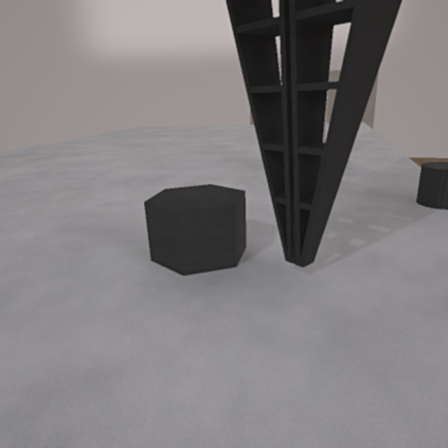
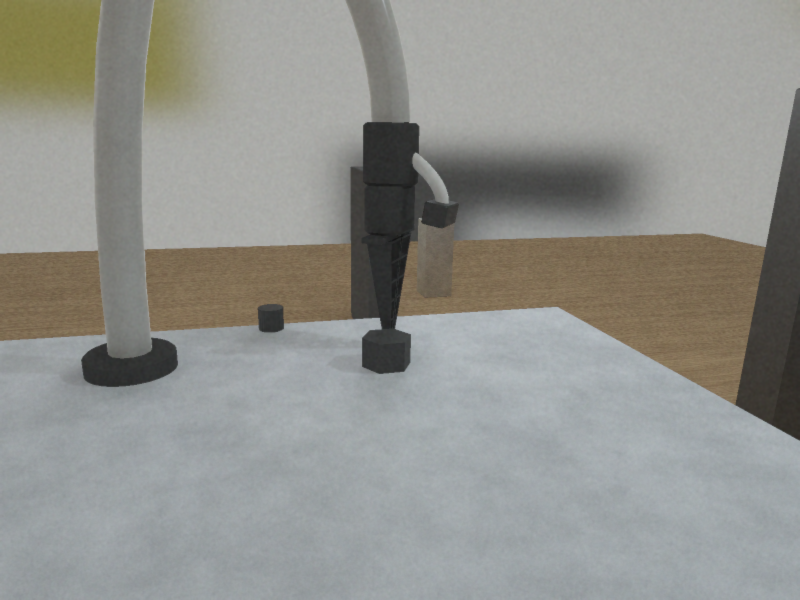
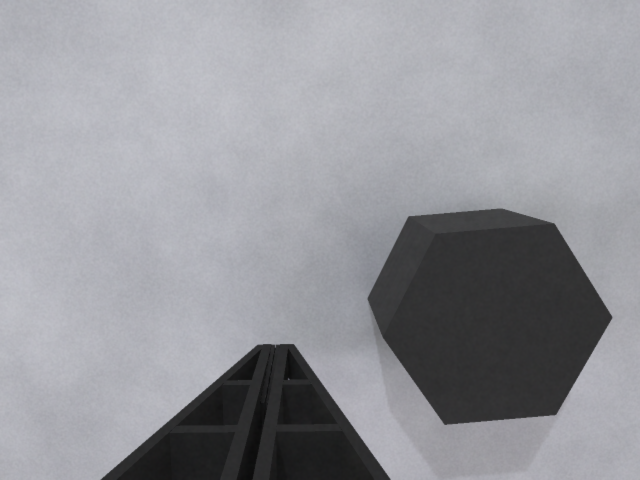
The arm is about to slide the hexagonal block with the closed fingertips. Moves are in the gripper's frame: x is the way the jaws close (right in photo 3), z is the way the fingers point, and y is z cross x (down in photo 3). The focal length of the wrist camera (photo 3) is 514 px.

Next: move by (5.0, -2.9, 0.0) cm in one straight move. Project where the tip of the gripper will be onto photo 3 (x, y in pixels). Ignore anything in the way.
(453, 257)

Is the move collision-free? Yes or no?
No
